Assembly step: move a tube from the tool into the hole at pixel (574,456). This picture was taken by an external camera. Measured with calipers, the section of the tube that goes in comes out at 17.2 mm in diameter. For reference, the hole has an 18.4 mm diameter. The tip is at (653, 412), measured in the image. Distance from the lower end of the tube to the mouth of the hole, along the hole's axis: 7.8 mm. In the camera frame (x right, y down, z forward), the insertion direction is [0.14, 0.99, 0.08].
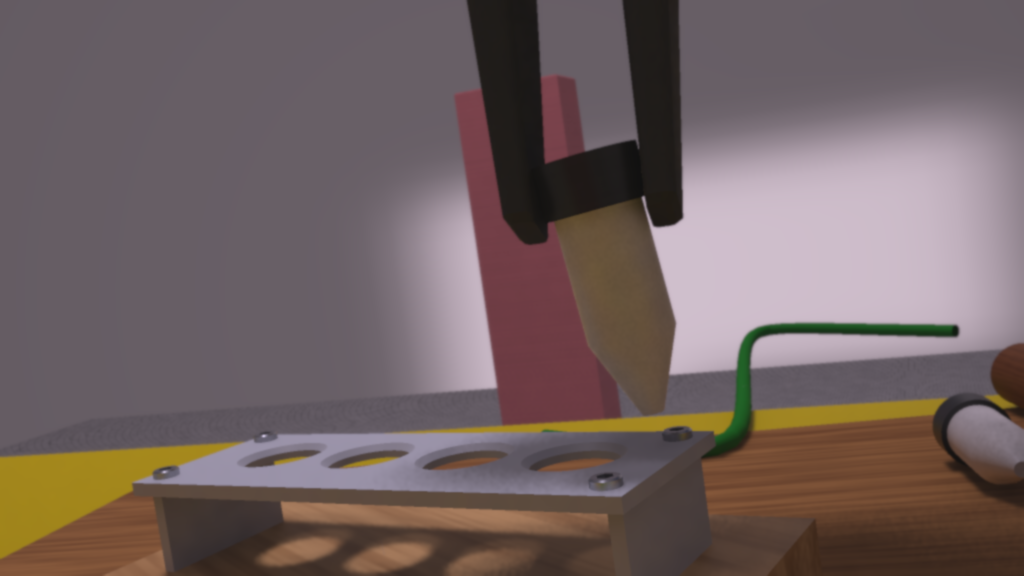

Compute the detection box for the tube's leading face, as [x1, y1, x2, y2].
[642, 408, 664, 415]
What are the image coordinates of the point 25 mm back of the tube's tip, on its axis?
(618, 285)
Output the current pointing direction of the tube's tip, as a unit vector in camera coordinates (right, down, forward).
[0.27, 0.96, 0.05]
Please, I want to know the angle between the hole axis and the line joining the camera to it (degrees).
76.2
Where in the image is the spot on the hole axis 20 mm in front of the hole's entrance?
(559, 356)
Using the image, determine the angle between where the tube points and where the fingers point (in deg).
22.7
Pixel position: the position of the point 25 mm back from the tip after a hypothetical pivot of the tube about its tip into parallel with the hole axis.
(635, 282)
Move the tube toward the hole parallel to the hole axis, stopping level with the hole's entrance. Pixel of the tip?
(658, 452)
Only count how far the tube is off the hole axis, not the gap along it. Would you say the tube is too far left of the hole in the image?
No
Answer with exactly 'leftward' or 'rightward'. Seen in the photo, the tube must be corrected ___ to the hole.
leftward
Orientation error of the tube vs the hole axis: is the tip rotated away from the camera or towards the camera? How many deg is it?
0.9° towards
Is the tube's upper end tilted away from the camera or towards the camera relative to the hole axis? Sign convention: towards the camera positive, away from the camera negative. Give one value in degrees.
-0.9
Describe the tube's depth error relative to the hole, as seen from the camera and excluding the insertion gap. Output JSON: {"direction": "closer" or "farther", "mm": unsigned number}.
{"direction": "closer", "mm": 5.3}
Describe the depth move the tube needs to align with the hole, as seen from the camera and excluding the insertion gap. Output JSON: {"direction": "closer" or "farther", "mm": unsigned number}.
{"direction": "farther", "mm": 5.3}
